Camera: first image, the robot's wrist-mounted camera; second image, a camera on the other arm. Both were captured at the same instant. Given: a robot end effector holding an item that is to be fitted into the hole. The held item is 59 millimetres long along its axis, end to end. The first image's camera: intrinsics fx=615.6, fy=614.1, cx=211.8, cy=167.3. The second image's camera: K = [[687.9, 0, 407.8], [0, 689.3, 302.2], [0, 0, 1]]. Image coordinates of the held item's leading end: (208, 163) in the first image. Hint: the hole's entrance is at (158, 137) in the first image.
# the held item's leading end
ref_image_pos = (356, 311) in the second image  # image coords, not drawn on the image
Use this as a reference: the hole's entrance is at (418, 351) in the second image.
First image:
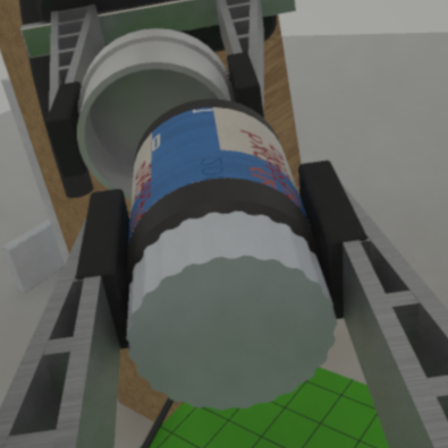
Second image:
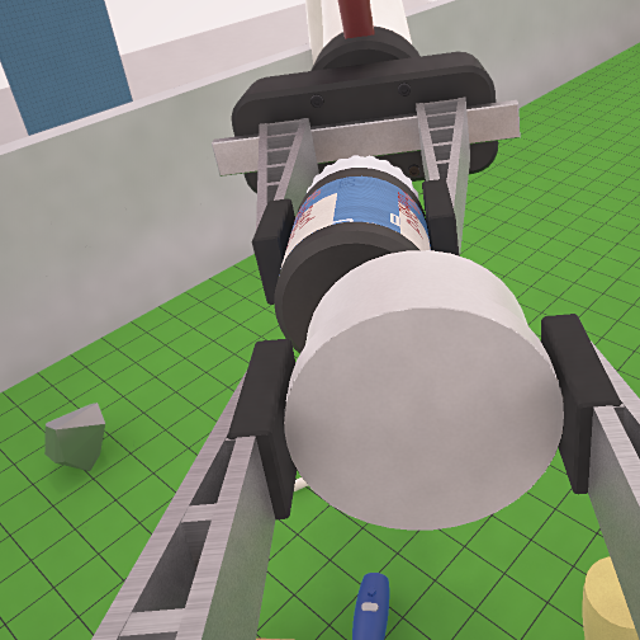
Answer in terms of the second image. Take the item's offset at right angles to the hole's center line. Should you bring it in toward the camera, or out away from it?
In toward the camera
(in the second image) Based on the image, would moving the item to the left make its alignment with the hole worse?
Yes
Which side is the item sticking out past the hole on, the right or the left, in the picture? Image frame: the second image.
left
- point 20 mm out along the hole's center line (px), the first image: (157, 174)
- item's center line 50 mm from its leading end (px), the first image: (227, 300)
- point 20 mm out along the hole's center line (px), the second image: (413, 303)
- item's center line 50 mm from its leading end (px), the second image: (361, 224)
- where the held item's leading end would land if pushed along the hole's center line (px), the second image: (353, 357)
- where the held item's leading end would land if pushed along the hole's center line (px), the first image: (204, 130)
